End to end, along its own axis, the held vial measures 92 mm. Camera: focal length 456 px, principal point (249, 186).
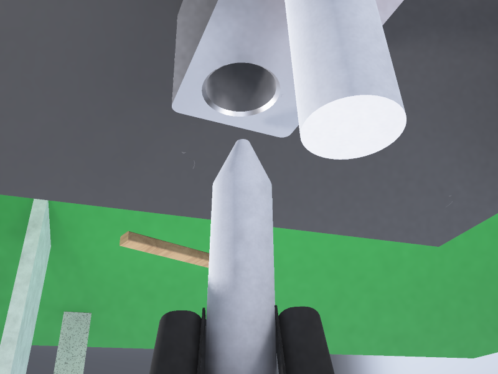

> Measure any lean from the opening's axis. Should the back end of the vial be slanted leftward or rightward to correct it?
It should be slanted rightward.

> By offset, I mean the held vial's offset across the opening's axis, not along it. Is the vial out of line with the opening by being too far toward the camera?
No
